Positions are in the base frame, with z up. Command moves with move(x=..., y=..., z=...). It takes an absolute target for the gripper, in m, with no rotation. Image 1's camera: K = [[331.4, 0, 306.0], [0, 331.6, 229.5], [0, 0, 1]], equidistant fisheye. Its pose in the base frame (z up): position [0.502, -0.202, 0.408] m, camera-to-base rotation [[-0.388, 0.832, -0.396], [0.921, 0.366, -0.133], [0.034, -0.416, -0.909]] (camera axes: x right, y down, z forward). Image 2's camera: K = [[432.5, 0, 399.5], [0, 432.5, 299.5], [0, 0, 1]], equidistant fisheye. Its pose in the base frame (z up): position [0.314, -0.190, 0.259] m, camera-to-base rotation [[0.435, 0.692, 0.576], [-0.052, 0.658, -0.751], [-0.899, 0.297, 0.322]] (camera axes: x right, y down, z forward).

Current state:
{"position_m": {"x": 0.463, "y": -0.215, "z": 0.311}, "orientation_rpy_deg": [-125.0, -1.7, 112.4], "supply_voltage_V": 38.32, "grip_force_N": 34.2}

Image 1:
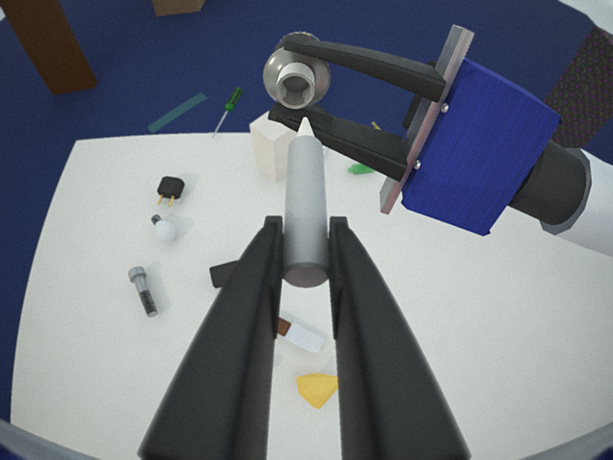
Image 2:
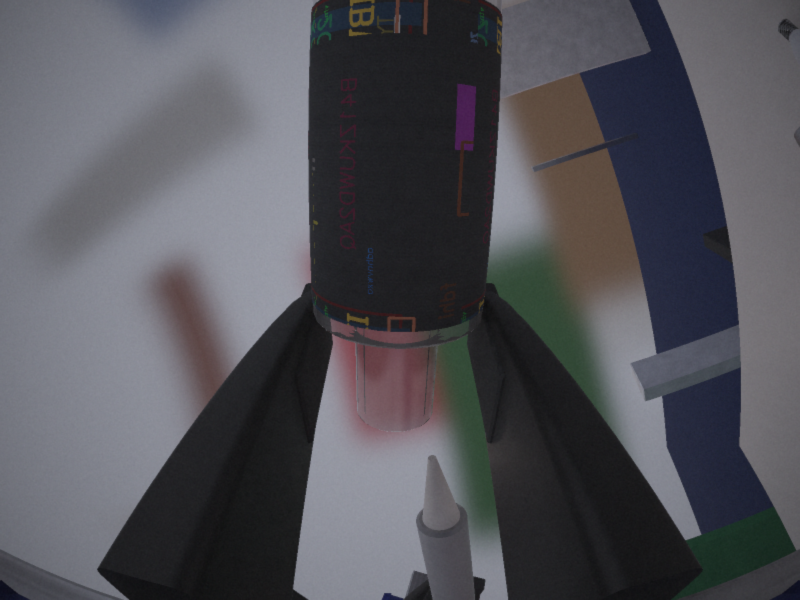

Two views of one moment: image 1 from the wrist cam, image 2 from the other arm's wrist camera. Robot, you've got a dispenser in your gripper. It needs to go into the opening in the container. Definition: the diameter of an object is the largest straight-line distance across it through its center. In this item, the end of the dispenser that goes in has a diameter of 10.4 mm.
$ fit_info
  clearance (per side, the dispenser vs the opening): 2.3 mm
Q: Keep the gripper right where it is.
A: move(x=0.463, y=-0.215, z=0.311)
